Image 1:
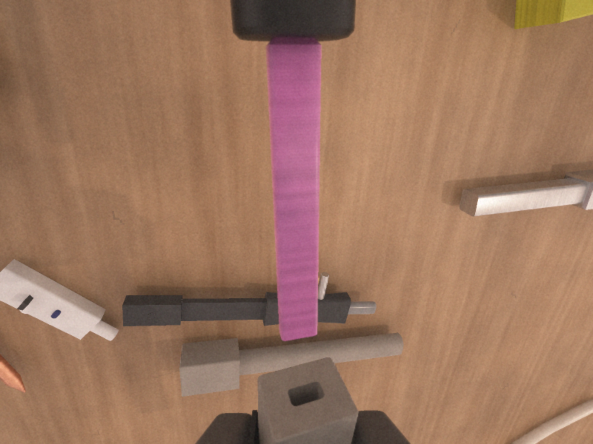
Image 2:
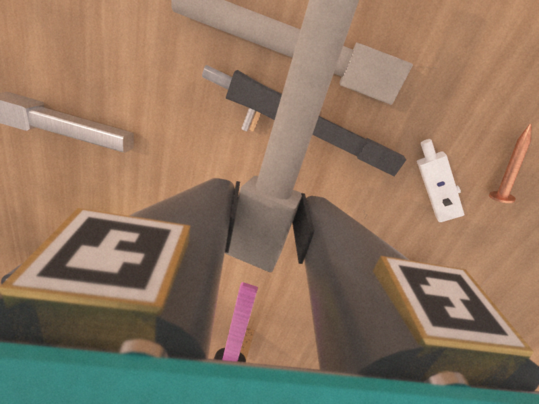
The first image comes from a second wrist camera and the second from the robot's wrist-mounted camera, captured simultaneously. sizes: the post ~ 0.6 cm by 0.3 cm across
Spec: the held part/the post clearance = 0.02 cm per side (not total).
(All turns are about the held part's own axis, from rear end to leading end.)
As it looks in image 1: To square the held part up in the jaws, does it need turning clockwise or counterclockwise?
clockwise

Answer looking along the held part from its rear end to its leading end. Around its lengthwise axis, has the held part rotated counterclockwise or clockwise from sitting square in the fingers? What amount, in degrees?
19 degrees clockwise

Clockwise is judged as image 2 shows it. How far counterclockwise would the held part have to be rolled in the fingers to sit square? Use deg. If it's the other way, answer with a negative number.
19
